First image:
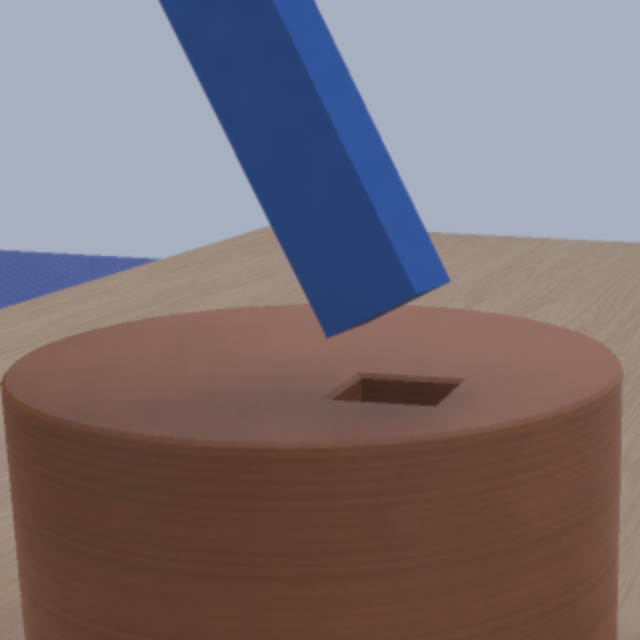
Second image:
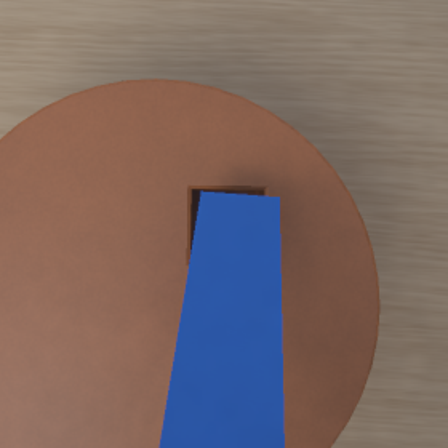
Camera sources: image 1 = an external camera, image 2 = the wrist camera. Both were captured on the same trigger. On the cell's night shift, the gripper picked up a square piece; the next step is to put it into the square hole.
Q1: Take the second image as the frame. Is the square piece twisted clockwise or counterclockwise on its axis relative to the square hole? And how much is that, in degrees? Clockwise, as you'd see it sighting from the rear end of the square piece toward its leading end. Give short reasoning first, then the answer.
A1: Across its leading end, its midline runs from [199, 225] to [276, 231]
Matched to the square hole, that would run from [199, 227] to [276, 229]
So it's rolled about 3° clockwise
Answer: 3° clockwise
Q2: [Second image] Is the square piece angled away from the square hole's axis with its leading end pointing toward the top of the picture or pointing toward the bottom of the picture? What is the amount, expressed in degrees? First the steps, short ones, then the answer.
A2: Leading end at [237, 228]
50 mm back along its center line: [226, 387]
If it were straight, that would be at [253, 240]
The difference has a component of 152.5 px toward the bottom of the picture
At about 6.56 px/mm, that's 152.5 / 6.56 = 23.2 mm
Its rear end leans asin(23.2 / 50) = 28° that way, so its leading end points toward the top of the picture
Answer: 28° up
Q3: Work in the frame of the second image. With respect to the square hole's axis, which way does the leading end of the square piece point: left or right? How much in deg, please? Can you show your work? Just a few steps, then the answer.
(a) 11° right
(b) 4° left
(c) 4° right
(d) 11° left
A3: Leading end at [237, 228]
50 mm back along its center line: [226, 387]
If it were straight, that would be at [253, 240]
The difference has a component of 25.8 px left
At about 6.54 px/mm, that's 25.8 / 6.54 = 3.9 mm
Its rear end leans asin(3.9 / 50) = 4° that way, so its leading end points right
Answer: c
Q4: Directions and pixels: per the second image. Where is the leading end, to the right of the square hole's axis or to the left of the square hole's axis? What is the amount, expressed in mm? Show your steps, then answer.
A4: Leading end at [237, 228], square hole at [227, 226]
Gap along the axis ≈ 13.0 mm
Pushed straight in, it lands at [235, 226]
Its miss has a component of 7.7 px right
Scale that way ≈ 4.42 px/mm
Offset = 7.7 / 4.42 = 1.7 mm
Answer: 1.7 mm right
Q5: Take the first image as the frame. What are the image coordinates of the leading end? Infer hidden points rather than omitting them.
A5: [390, 309]
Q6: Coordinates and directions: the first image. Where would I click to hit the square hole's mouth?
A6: [395, 388]
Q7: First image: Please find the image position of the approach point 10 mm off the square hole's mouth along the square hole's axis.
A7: [394, 326]
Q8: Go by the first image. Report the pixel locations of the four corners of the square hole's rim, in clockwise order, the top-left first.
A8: [326, 398], [361, 373], [460, 379], [432, 404]
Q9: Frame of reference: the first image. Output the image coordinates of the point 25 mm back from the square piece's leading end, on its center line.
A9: [317, 161]
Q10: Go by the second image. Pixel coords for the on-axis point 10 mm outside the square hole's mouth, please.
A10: [229, 227]
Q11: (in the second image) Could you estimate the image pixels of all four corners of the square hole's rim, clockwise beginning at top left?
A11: [190, 188], [264, 189], [264, 263], [189, 262]
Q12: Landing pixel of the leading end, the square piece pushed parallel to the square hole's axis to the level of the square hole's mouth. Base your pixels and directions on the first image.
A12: [392, 391]
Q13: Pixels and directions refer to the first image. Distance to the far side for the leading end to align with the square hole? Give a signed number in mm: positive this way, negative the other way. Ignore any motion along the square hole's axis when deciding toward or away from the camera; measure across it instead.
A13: 1.7
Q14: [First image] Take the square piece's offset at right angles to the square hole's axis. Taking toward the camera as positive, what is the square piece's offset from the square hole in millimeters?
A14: 1.7 mm
